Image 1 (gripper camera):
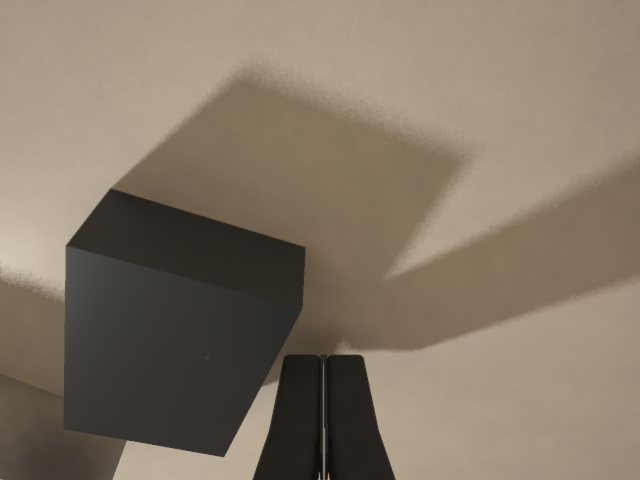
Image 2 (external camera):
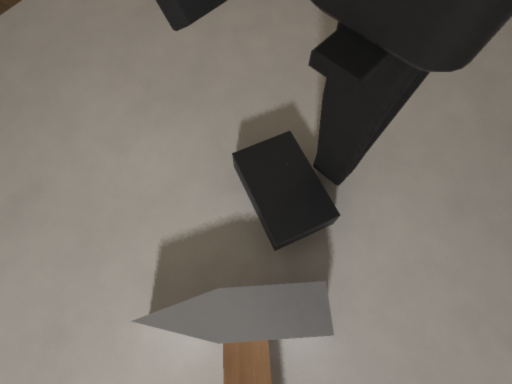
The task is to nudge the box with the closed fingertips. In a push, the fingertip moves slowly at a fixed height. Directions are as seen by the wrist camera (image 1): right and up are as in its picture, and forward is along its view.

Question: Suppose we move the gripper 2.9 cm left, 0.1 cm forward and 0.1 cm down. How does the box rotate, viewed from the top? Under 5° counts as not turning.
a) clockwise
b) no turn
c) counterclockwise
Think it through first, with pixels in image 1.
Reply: The push goes from [323, 380] to [221, 383].
In image 1, it goes mostly left.
The center of mass is at [176, 344].
The push's line passes below the center of mass.
Pushing left, below the center of mass, turns it clockwise.
Answer: a

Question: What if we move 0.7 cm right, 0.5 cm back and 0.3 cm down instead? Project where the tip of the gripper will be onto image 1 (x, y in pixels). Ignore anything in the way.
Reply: [349, 397]

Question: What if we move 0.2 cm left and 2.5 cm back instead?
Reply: [317, 417]
